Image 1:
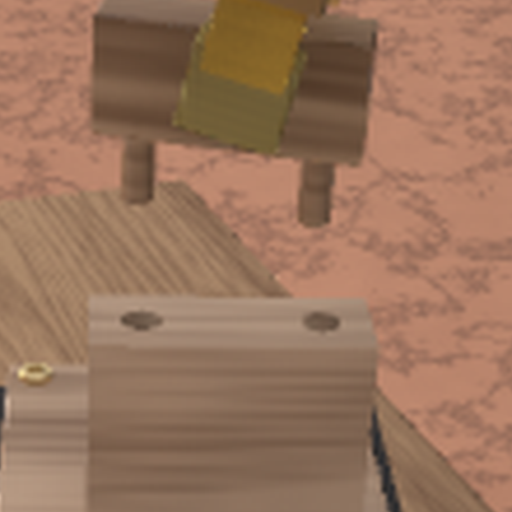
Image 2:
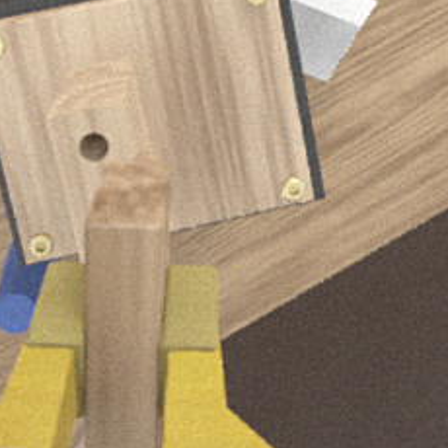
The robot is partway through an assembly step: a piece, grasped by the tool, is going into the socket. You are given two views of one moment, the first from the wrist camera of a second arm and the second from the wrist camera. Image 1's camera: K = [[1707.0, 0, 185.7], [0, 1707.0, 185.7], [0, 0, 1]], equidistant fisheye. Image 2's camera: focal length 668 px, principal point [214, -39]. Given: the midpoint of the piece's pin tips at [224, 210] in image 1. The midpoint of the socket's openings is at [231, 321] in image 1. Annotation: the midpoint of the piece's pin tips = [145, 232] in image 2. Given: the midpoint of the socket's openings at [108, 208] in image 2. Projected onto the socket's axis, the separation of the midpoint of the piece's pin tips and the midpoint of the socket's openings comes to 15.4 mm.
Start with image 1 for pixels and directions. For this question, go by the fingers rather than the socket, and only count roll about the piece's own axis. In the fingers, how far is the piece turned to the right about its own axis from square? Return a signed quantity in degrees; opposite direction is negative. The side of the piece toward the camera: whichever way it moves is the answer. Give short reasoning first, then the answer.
Across its leading end, its midline runs from [121, 197] to [329, 224]
Square in the fingers, that would run from [121, 197] to [329, 224]
So it's rolled about 0°
So: 0
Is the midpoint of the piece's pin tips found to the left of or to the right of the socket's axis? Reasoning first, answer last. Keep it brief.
Leading end at [224, 210], socket at [231, 321]
Gap along the axis ≈ 15.4 mm
Pushed straight in, it lands at [220, 295]
Its miss has a component of 12.2 px to the left
Scale that way ≈ 6.18 px/mm
Offset = 12.2 / 6.18 = 2.0 mm
So: left
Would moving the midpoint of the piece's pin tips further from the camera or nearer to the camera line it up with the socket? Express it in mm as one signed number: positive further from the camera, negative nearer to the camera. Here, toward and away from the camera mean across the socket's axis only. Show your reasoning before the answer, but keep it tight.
Image 1: leading end at [224, 210], socket at [231, 321]
Image 2: leading end at [145, 232], socket at [108, 208]
Let g be the gap along the axis, d the offset away from image 1's camera, and s the offset to the right in image 1
s ≈ -2.0 mm
In image 1 it looks 17.6 mm out along the axis: 0.88 g + 0.47 d = 17.6
In image 2 it looks 7.8 mm across the axis (right is positive): 0.96 d + 0.27 s = 7.8
Solving: g = 15.4 mm, d = 8.7 mm
So: -8.7
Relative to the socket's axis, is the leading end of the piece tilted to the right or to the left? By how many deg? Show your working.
Leading end at [224, 210]
10 mm back along its center line: [228, 155]
If it were straight, that would be at [227, 153]
The difference has a component of 1.0 px to the right
At about 6.34 px/mm, that's 1.0 / 6.34 = 0.2 mm
Its rear end leans asin(0.2 / 10) = 1° that way, so its leading end points to the left
So: left, 1 deg
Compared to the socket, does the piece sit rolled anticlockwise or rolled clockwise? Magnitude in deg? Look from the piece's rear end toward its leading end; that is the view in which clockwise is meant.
clockwise, 13 deg
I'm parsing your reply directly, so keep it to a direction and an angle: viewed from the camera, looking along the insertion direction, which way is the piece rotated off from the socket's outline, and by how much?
clockwise 13°
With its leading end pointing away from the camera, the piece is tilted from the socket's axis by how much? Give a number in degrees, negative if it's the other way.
5
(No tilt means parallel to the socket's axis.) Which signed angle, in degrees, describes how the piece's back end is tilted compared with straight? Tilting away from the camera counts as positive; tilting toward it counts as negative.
-5°
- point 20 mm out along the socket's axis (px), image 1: [237, 207]
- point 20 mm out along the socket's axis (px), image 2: [100, 261]
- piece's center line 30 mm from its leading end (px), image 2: [125, 342]
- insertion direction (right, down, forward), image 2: [-0.08, -0.13, 0.99]
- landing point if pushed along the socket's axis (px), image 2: [146, 194]
